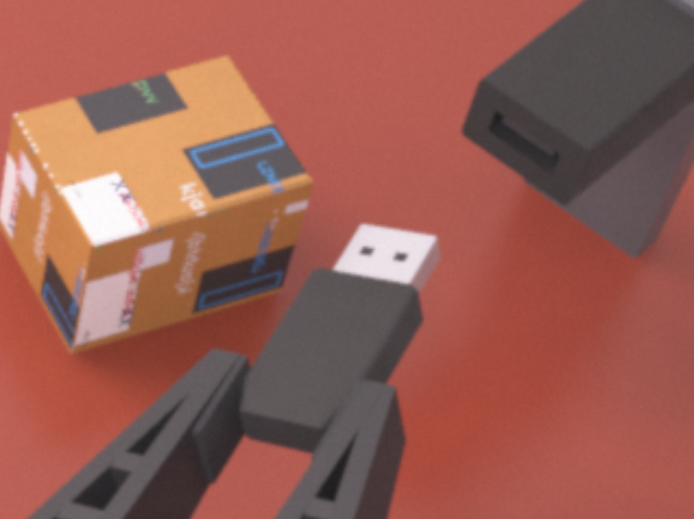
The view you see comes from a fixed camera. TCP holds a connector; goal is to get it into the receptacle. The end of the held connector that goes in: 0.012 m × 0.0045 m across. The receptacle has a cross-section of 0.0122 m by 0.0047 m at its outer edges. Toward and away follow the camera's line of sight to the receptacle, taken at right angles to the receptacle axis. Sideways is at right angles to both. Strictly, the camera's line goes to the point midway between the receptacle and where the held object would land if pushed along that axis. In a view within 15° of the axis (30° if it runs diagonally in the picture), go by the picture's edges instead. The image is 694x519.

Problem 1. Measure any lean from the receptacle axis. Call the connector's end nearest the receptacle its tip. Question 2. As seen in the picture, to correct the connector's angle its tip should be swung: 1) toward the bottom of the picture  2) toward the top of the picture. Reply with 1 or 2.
1

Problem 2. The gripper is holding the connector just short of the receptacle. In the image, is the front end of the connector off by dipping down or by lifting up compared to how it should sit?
up

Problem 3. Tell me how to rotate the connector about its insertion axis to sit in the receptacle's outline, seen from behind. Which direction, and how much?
Clockwise, 21 degrees

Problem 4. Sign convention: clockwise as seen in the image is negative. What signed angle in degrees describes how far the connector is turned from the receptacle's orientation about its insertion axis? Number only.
21

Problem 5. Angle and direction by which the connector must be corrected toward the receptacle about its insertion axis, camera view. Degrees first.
21° clockwise

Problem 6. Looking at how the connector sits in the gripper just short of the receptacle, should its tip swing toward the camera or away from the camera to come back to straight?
Its tip should swing 5° toward the camera.
